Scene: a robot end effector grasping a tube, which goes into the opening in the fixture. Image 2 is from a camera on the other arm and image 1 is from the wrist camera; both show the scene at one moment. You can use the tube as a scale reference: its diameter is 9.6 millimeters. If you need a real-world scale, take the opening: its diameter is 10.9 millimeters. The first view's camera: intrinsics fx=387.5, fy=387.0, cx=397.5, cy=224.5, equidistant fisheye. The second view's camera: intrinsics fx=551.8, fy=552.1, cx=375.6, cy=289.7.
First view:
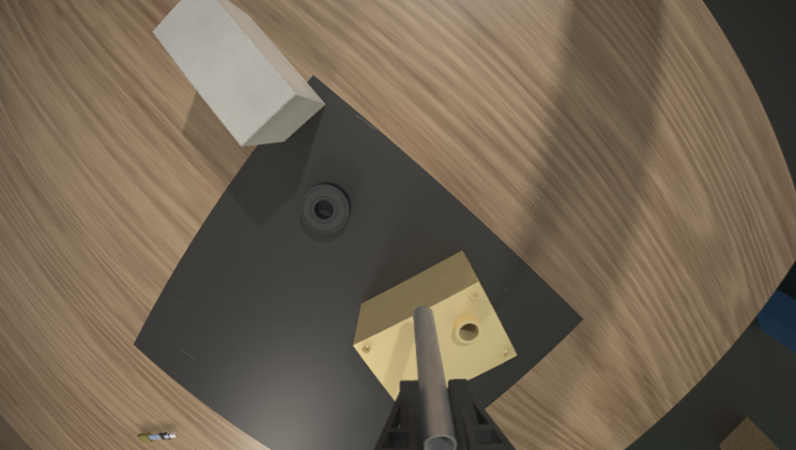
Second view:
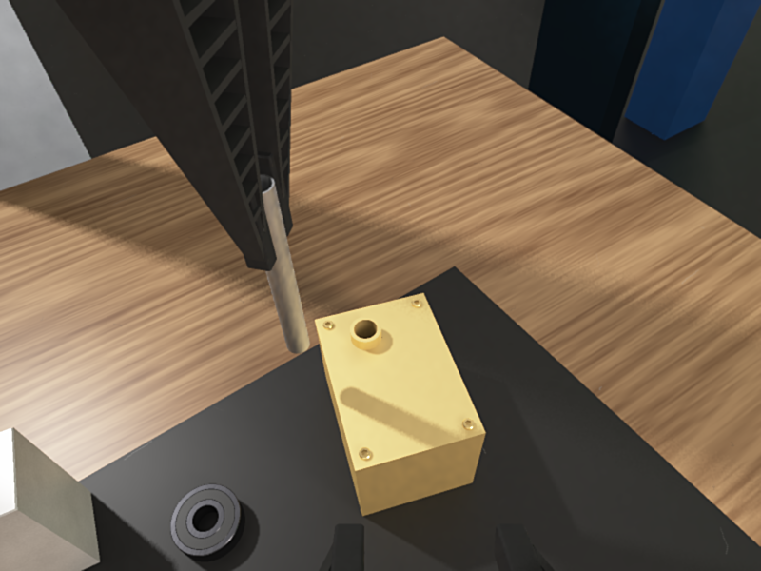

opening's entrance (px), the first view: (468, 332)
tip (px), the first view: (423, 314)
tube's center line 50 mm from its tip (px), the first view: (431, 378)
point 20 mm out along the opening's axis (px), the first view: (475, 351)
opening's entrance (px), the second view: (365, 329)
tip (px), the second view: (298, 344)
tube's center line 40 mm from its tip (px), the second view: (282, 280)
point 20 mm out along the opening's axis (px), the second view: (363, 301)
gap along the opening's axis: 18.8 mm
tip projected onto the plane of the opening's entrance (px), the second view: (304, 368)
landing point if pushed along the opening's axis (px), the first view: (420, 297)
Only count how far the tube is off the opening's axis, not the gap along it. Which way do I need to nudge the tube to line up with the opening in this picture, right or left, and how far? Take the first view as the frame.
Right, 20.1 mm
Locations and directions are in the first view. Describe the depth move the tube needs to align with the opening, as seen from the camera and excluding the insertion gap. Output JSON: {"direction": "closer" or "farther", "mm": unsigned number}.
{"direction": "farther", "mm": 27.0}
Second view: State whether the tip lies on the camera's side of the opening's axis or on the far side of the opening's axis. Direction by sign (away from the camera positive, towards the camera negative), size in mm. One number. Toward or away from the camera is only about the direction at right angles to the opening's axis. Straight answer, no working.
-15.5
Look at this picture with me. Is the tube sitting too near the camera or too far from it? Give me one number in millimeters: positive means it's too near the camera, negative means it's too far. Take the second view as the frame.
+15.5 mm
